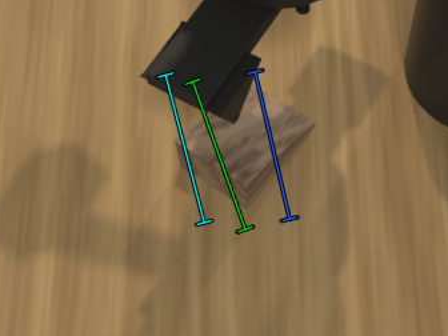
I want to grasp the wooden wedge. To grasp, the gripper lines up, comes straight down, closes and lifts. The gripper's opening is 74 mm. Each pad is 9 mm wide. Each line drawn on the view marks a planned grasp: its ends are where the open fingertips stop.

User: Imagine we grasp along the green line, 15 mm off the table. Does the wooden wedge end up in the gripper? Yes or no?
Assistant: No
